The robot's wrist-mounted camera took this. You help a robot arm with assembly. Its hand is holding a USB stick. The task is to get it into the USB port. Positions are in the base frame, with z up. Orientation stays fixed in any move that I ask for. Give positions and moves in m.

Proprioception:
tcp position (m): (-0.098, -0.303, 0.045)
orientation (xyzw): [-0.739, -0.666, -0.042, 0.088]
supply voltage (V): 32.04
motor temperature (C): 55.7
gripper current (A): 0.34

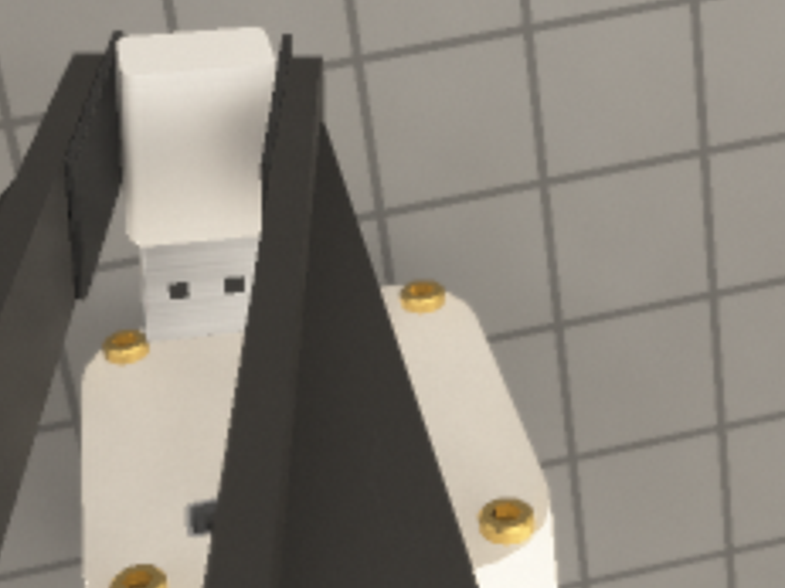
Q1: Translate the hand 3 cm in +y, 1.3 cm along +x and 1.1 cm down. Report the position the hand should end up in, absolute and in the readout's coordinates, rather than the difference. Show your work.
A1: Now at (-0.098, -0.303, 0.045)
Move by (0.013, 0.030, -0.011)
x: -0.098 + 0.013 = -0.085
y: -0.303 + 0.030 = -0.273
z: 0.045 - 0.011 = 0.034
Final answer: (-0.085, -0.273, 0.034)

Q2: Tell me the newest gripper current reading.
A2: 0.34 A
